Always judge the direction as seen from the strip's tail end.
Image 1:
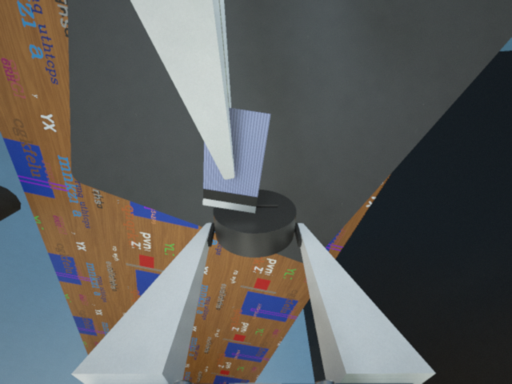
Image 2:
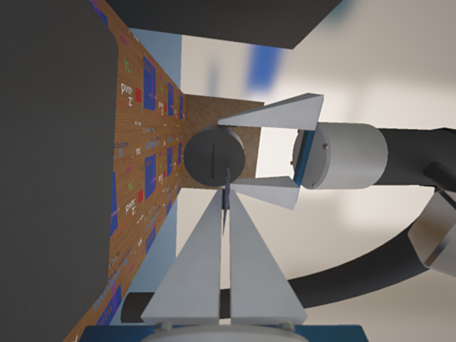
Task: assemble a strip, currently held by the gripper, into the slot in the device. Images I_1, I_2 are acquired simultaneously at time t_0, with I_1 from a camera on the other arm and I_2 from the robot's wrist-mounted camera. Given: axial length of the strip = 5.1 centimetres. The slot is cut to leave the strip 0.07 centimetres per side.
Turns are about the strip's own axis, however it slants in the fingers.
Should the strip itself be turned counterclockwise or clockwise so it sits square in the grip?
Counterclockwise
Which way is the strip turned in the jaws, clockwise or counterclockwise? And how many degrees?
7 deg clockwise
